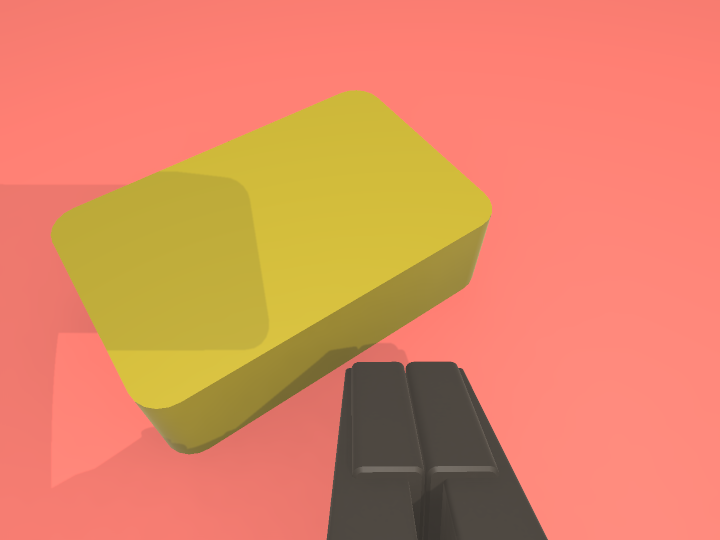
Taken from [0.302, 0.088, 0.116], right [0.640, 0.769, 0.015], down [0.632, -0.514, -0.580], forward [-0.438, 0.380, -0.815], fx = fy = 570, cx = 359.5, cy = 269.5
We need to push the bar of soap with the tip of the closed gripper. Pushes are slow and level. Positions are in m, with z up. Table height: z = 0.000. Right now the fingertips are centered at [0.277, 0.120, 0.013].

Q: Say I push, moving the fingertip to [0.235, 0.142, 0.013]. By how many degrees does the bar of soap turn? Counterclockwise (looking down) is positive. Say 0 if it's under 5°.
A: 26

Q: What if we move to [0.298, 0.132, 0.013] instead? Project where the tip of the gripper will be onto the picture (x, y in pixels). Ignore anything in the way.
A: [527, 465]

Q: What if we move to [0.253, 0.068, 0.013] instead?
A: [80, 499]

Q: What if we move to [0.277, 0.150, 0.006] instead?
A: [499, 348]

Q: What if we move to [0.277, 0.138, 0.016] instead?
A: [470, 357]
